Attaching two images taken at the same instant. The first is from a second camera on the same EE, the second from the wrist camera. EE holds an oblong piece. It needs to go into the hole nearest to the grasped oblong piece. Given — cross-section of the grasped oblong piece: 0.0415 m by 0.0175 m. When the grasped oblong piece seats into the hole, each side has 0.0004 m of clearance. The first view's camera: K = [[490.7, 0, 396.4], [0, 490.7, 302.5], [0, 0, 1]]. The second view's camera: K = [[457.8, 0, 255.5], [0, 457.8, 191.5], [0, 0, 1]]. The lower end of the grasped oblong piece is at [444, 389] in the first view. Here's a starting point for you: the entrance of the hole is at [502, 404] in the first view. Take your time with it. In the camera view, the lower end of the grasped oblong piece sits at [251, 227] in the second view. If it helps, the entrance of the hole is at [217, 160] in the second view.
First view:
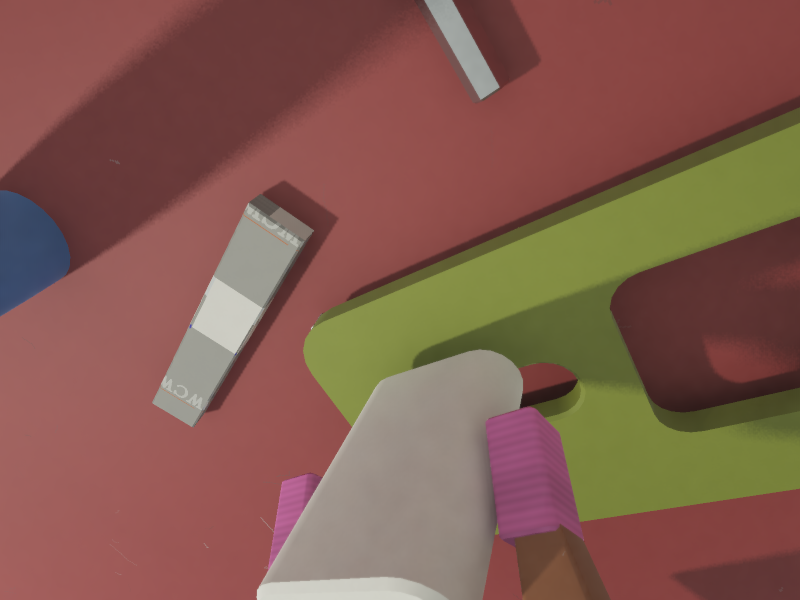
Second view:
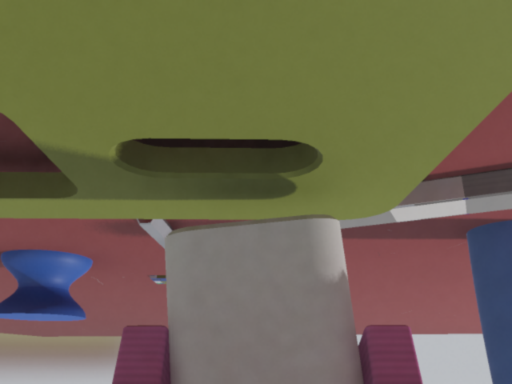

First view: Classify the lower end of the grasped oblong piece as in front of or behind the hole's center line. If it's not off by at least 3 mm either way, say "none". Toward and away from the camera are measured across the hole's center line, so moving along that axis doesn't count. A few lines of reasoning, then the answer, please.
The first view: leading end at [444, 389], hole at [502, 404]
The second view: leading end at [251, 227], hole at [217, 160]
Let g be the gap along the axis, d the offset away from the first view's camera, and s the offset to the right in the first view
s ≈ -15.3 mm
In the first view it looks -2.4 mm out along the axis: 0.67 g + 0.74 d + 0.06 s = -2.4
In the second view it looks 15.4 mm out along the axis: 0.91 g - 0.36 d - 0.19 s = 15.4
Solving: g = 9.5 mm, d = -10.6 mm
Final answer: in front
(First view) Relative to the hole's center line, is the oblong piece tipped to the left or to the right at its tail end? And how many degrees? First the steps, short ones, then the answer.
Leading end at [444, 389]
50 mm back along its center line: [371, 572]
If it were straight, that would be at [405, 584]
The difference has a component of 35.4 px to the left
At about 5.89 px/mm, that's 35.4 / 5.89 = 6.0 mm
Its tail end leans asin(6.0 / 50) = 7° that way, so its leading end points to the right
Final answer: left, 7°
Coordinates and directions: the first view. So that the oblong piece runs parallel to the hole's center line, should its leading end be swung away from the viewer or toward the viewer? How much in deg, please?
toward, 1°
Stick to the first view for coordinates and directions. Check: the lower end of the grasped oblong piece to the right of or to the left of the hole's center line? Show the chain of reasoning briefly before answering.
Leading end at [444, 389], hole at [502, 404]
Gap along the axis ≈ 9.5 mm
Pushed straight in, it lands at [449, 365]
Its miss has a component of 57.3 px to the left
Scale that way ≈ 3.73 px/mm
Offset = 57.3 / 3.73 = 15.4 mm
Final answer: left
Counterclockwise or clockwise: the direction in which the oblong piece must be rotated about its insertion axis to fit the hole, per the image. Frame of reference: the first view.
clockwise
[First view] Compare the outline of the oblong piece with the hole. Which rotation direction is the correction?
Clockwise
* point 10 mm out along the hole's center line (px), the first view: [501, 430]
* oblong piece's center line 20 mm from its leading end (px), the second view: [260, 313]
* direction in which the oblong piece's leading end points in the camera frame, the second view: [-0.10, -0.96, 0.27]
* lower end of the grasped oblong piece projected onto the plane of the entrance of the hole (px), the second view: [251, 189]
